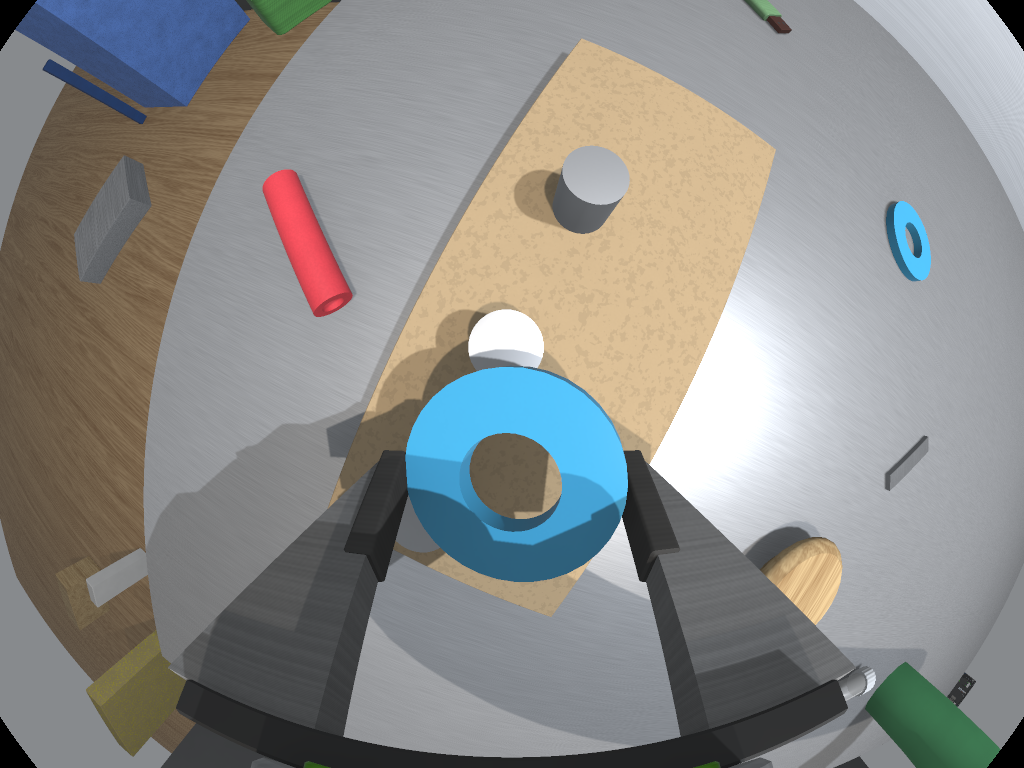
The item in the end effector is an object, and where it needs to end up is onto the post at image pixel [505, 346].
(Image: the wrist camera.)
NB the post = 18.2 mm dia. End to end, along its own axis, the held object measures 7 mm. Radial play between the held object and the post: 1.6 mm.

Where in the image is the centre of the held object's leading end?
(516, 474)
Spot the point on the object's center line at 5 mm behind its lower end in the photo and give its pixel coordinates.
(510, 482)
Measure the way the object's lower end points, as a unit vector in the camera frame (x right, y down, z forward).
[0.23, -0.08, 0.97]
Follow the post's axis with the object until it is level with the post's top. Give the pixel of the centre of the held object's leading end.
(515, 459)
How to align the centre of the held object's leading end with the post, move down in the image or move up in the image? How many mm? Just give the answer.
Up, 27.8 mm
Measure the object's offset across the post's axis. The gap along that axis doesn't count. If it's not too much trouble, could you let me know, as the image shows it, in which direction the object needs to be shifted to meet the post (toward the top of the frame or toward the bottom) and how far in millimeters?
Toward the top of the frame, 27.8 mm
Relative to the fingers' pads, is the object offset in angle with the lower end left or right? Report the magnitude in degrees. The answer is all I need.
Right, 13°
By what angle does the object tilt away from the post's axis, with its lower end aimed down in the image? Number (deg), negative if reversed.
0
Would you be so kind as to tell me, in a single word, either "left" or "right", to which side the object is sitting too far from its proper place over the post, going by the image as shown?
right
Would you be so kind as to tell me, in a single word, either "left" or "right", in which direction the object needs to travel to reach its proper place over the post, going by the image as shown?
left
